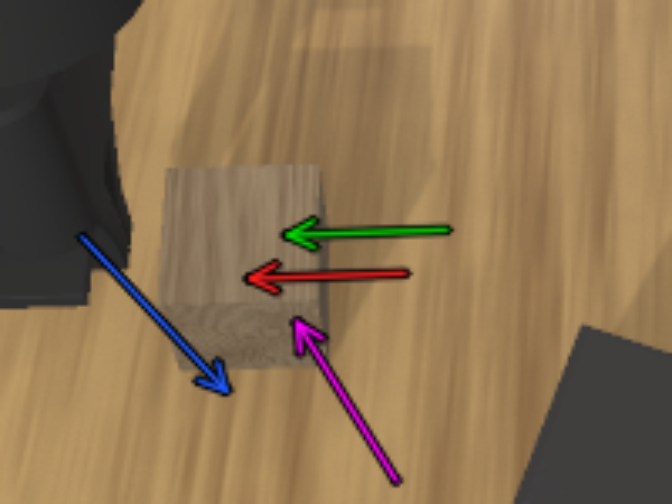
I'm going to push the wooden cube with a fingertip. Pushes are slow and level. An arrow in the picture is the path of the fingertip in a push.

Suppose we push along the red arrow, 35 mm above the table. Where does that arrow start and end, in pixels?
From (405, 273) to (250, 278)

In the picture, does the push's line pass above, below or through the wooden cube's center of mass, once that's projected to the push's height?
Below it

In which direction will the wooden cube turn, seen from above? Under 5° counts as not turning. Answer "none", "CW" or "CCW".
CW
